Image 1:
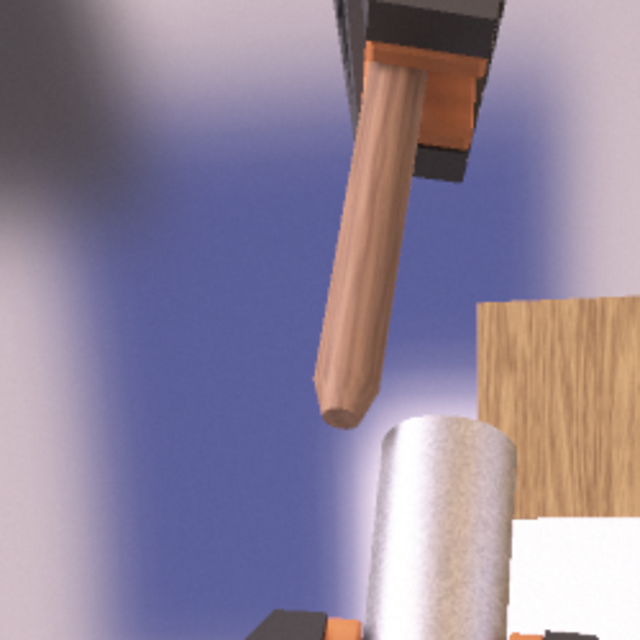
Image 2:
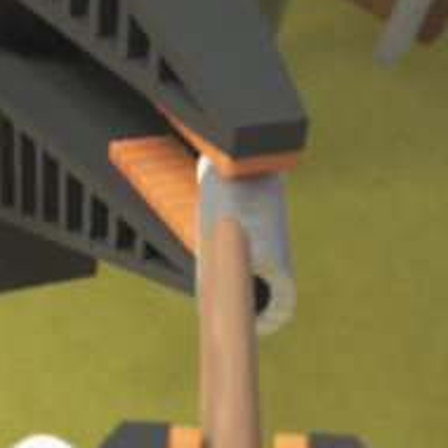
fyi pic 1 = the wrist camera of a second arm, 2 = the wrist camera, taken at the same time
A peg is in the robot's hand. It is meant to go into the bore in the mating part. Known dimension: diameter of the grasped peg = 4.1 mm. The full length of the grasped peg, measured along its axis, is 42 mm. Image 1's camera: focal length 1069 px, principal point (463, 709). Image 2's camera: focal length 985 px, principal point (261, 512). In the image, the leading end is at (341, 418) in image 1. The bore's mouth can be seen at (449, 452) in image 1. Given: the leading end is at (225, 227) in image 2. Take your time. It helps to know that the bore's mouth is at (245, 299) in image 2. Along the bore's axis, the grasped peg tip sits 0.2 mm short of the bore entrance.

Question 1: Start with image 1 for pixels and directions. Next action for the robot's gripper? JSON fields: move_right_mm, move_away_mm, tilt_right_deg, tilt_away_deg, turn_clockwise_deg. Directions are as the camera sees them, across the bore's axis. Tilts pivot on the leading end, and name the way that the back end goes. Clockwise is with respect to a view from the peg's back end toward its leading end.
{"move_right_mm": 6.9, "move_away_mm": 2.3, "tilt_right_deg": -3, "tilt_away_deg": 0, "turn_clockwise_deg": 0}
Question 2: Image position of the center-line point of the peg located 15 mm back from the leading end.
(373, 219)
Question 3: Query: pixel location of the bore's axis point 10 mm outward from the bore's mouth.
(459, 318)
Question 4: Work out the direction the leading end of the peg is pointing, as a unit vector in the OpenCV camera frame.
[-0.11, 0.95, -0.29]
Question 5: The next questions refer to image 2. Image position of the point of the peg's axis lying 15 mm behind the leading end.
(228, 346)
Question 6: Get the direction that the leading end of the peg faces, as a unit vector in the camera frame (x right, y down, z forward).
[-0.04, -0.76, 0.65]
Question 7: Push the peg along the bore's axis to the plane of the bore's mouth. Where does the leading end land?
(225, 226)
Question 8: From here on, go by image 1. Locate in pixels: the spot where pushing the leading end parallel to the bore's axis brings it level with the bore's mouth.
(340, 421)
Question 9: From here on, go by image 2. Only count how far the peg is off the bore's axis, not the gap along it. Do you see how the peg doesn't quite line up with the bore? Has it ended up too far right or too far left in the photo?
It's ended up too far left.
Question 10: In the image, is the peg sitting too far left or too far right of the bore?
Left
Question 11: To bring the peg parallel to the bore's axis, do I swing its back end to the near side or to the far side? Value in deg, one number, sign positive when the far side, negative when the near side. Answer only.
-2.6
